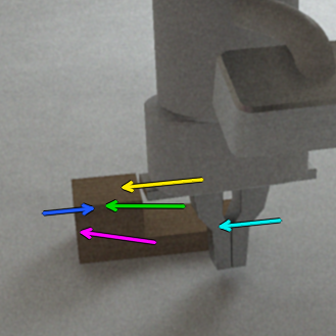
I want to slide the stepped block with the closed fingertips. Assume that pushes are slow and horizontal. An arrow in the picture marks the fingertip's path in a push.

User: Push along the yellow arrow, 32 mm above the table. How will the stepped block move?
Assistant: It slides, and turns counterclockwise by about 10° (seen from above).
